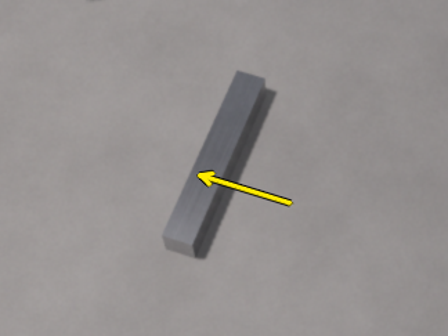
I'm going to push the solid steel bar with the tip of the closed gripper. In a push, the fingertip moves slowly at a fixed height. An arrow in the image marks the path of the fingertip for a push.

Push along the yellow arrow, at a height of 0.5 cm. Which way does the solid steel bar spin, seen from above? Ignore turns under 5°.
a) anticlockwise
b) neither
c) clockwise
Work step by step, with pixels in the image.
The push goes from [289, 203] to [200, 175].
In the image, it goes mostly left.
The center of mass is at [216, 161]. Projected to the push's height, it's at [217, 165].
The push's line passes below the center of mass.
Pushing left, below the center of mass, turns it clockwise.
Answer: c
